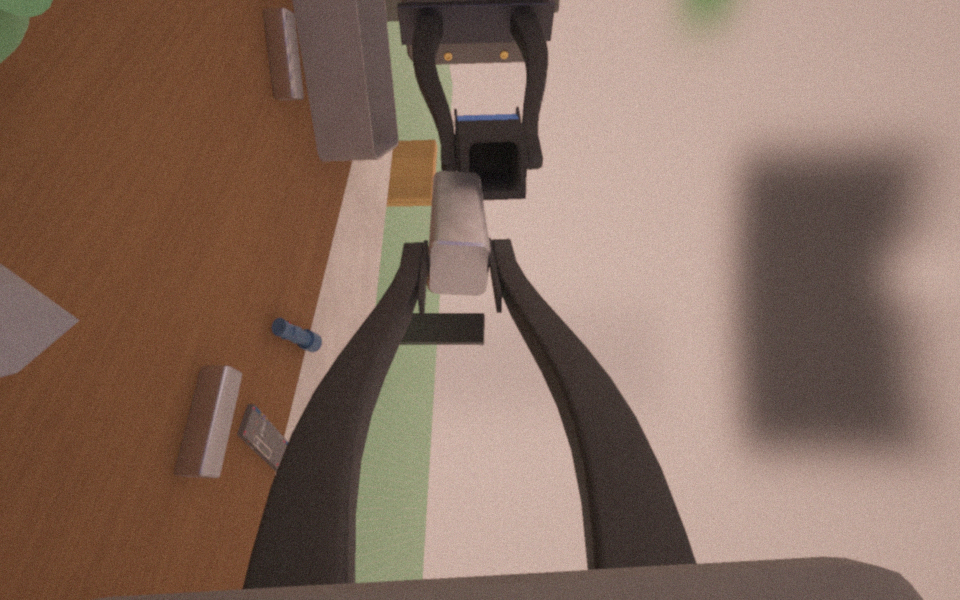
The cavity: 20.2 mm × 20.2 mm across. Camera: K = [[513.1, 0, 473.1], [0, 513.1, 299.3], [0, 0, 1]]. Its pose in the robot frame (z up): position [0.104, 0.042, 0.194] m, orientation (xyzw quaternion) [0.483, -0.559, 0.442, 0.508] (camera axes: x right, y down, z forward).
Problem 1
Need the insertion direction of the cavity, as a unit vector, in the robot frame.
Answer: [0.36, -0.92, -0.12]
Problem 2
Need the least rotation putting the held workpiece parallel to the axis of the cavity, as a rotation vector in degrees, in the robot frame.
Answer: [0, 1, -4]
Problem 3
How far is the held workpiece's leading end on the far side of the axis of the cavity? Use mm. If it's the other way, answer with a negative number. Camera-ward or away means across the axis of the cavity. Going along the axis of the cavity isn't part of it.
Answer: 7.0
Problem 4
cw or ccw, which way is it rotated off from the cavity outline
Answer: cw
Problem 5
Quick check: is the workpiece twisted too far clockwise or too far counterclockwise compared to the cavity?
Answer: clockwise
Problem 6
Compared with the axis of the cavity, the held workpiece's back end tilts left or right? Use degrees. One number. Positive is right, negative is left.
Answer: -1
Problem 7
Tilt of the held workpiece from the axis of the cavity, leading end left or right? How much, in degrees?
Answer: 1° right
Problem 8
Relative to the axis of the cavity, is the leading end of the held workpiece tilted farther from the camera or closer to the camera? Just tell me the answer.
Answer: closer
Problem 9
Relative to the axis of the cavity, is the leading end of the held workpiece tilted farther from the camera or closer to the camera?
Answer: closer
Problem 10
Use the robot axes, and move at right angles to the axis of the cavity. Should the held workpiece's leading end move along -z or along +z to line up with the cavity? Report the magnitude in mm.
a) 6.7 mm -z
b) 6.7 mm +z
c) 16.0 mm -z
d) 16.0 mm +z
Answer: d
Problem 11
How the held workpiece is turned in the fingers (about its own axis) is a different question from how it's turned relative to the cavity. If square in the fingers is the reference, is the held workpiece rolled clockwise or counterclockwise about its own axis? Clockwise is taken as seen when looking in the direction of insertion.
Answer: clockwise
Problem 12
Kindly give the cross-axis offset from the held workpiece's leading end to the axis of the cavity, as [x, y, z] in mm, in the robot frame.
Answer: [9.0, 1.4, 16.0]
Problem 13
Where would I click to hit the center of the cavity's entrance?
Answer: (493, 168)
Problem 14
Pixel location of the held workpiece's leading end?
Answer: (455, 193)
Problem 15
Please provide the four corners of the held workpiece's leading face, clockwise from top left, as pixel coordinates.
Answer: (435, 171), (478, 174), (475, 214), (433, 212)
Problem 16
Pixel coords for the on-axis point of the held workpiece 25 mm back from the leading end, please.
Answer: (456, 219)
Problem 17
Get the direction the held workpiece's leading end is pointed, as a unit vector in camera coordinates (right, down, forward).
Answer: [-0.04, -0.55, 0.83]
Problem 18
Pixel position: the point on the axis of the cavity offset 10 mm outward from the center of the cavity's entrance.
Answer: (495, 174)
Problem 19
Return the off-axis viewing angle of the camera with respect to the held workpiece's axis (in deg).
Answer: 22
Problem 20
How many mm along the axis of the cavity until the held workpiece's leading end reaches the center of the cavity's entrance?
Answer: 3.0 mm
